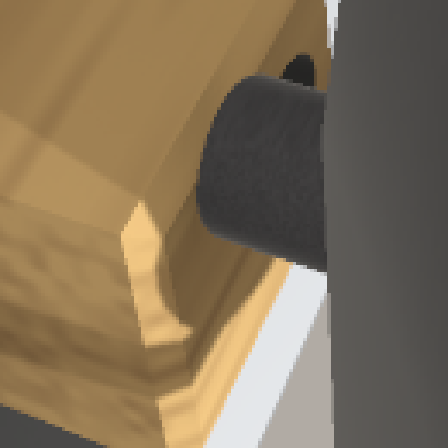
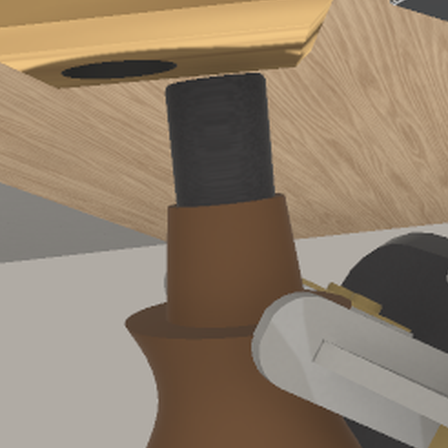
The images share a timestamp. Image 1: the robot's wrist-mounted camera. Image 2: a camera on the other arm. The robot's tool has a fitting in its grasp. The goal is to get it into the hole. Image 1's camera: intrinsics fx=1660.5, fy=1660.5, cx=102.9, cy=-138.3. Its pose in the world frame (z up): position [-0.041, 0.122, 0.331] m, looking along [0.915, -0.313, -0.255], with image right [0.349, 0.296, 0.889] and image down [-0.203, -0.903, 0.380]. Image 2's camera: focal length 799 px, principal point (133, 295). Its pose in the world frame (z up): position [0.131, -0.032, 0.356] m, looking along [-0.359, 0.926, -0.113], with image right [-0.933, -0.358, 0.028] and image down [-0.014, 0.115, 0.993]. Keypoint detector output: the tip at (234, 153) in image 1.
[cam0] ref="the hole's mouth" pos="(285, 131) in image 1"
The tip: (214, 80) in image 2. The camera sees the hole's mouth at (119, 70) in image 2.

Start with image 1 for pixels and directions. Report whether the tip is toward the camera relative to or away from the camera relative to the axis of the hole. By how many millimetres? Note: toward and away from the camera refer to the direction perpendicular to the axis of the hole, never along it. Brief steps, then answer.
Image 1: tip at (234, 153), hole at (285, 131)
Image 2: tip at (214, 80), hole at (119, 70)
Let g be the gap along the axis, d the offset away from image 1's camera, and s the offset downward in image 1
s ≈ 3.0 mm
In image 1 it looks -3.5 mm out along the axis: 0.96 g + 0.29 d = -3.5
In image 2 it looks 12.8 mm across the axis (right is positive): -0.71 d + 0.71 s = 12.8
Solving: g = 0.9 mm, d = -15.0 mm
So: Toward, 15.0 mm

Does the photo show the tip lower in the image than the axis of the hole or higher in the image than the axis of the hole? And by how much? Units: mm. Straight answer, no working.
Lower, 3.0 mm

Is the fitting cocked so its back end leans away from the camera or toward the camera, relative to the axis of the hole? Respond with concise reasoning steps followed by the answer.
If it were straight, the fitting would be seen about 71° from end-on
It's seen about 68° from end-on
Its back end leans 71 - 68 = 3° toward the camera, so its tip points away from the camera
So: Toward

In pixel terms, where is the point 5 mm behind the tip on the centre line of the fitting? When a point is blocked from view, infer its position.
(290, 170)

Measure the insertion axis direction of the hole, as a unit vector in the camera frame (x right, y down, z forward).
[-0.88, -0.20, 0.43]

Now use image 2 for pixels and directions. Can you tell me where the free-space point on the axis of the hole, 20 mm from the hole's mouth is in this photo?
(130, 229)

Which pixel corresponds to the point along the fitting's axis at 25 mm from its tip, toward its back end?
(231, 261)

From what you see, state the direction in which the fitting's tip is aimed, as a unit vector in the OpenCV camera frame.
[-0.11, -0.98, -0.17]

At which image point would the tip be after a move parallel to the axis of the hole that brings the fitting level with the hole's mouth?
(213, 72)

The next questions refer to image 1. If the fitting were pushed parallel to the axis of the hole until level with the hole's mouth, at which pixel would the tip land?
(223, 149)

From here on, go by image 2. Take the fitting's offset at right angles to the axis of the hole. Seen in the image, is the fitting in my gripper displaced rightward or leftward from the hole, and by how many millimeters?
Rightward, 12.3 mm

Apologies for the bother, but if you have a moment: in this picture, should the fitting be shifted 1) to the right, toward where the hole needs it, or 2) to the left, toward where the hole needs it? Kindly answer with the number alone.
2
